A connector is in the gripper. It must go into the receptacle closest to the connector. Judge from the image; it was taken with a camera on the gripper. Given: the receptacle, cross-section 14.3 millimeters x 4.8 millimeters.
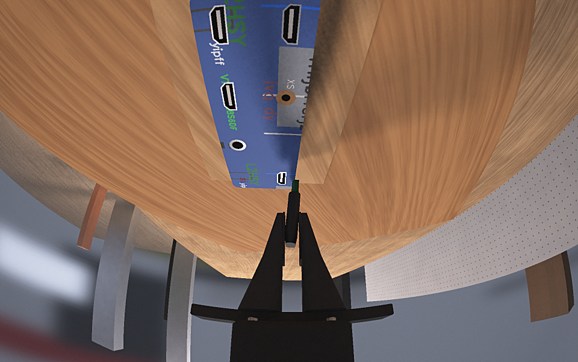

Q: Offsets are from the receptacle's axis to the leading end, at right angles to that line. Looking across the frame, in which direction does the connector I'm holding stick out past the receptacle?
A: To the right.
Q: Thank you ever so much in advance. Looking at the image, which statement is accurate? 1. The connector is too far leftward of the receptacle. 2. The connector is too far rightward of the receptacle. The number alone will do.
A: 2
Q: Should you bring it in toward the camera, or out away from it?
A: In toward the camera
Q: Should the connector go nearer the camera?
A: Yes
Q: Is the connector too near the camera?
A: No
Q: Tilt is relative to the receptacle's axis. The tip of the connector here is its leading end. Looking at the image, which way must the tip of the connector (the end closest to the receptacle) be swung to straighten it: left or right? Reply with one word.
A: left
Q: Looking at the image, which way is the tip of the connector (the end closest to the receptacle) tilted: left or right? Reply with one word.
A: right
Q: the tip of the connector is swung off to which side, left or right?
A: right
